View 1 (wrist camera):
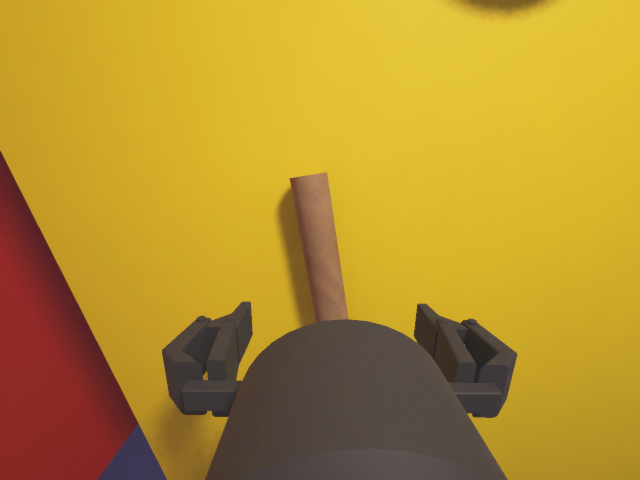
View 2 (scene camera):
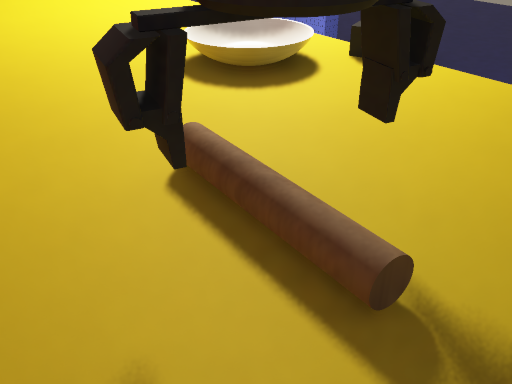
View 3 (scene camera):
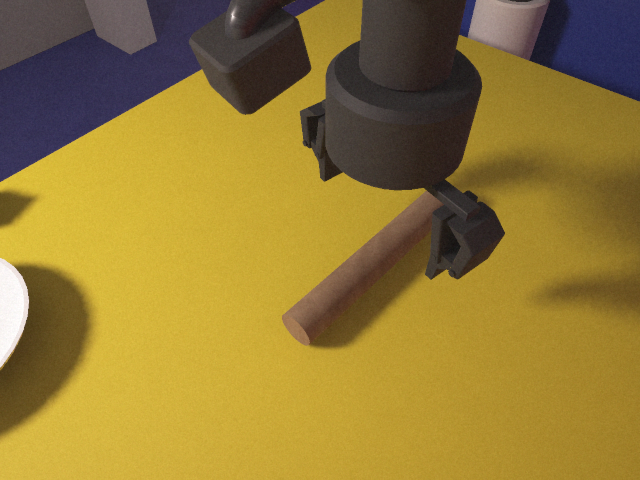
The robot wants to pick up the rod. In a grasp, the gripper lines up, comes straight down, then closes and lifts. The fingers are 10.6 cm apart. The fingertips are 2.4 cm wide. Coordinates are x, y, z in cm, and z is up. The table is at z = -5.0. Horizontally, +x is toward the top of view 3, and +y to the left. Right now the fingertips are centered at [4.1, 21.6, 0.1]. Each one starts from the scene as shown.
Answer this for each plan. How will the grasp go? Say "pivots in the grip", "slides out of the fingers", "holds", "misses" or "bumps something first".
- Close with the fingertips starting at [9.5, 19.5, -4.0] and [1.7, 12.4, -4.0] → holds
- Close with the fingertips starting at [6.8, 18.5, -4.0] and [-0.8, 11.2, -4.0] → bumps something first
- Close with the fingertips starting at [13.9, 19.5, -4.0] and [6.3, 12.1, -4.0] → holds
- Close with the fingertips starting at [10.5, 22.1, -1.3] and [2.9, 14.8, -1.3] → misses
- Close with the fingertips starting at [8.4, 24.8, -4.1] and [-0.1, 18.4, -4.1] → holds
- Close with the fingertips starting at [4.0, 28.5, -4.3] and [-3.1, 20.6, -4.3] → holds
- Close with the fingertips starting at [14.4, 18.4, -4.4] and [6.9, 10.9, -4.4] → misses
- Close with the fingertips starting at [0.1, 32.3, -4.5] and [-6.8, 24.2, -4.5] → holds
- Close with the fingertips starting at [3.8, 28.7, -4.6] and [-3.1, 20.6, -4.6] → holds
